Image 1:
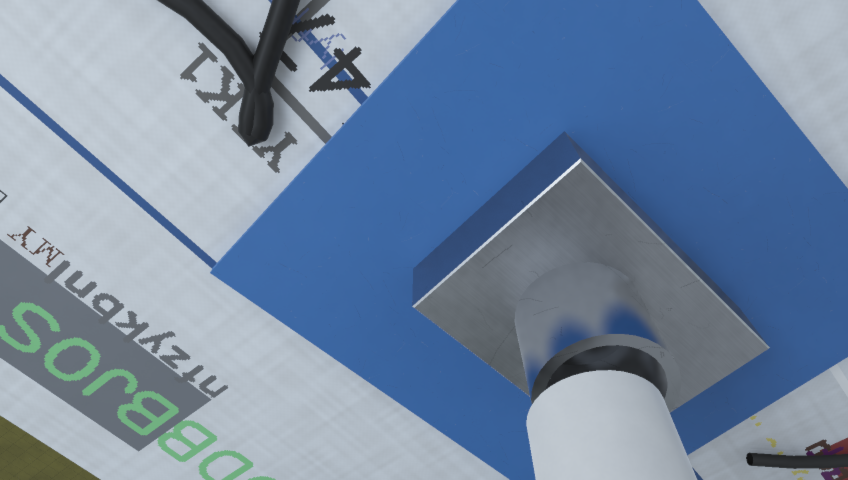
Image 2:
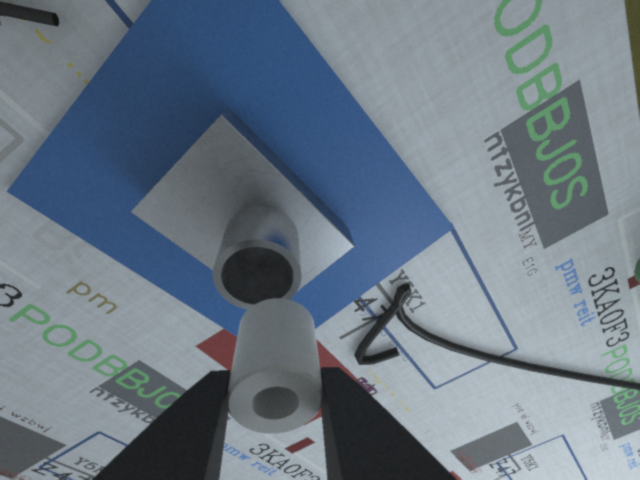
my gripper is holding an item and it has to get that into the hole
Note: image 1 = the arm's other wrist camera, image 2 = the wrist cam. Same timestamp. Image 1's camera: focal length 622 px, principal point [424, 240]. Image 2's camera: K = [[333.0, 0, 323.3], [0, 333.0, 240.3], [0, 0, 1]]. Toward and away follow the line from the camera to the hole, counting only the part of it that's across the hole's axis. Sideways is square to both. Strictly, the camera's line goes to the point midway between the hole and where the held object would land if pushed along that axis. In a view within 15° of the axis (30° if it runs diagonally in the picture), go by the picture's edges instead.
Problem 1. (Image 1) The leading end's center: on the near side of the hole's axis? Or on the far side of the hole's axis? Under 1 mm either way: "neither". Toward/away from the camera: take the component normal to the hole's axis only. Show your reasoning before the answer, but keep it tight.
Image 1: leading end at [595, 418], hole at [605, 393]
Image 2: leading end at [277, 329], hole at [257, 277]
Let g be the gap along the axis, d the offset away from image 1's camera, and s the offset to the right in image 1
s ≈ -3.9 mm
In image 1 it looks 4.2 mm out along the axis: 0.71 g + 0.7 d + 0.01 s = 4.2
In image 2 it looks 18.4 mm out along the axis: 0.6 g - 0.72 d + 0.36 s = 18.4
Solving: g = 18.2 mm, d = -12.4 mm
Final answer: near side
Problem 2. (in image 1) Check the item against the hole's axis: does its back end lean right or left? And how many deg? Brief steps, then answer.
Leading end at [595, 418]
10 mm back along its center line: [607, 461]
If it were straight, that would be at [608, 458]
The difference has a component of 1.7 px left
At about 5.43 px/mm, that's 1.7 / 5.43 = 0.3 mm
Its back end leans asin(0.3 / 10) = 2° that way, so its leading end points right
Final answer: 2 degrees left
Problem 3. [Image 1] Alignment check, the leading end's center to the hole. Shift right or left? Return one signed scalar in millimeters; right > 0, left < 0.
+3.9
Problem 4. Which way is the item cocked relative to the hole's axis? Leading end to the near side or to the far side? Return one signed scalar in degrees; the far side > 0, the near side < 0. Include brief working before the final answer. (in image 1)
If it were straight, the item would be seen about 47° from end-on
It's seen about 52° from end-on
Its back end leans 52 - 47 = 5° to the far side, so its leading end points to the near side
Final answer: -5
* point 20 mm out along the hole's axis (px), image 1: [630, 461]
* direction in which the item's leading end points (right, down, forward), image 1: [0.00, -0.56, 0.83]
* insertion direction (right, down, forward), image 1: [0.00, -0.49, 0.87]
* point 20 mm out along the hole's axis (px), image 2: [254, 311]
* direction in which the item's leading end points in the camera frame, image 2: [-0.11, -0.43, 0.90]
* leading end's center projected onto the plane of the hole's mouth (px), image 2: [278, 297]
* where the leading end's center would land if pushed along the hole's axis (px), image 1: [575, 359]
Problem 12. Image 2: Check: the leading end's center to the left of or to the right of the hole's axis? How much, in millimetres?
8.6 mm right
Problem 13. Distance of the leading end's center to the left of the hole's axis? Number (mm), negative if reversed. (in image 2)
-8.6
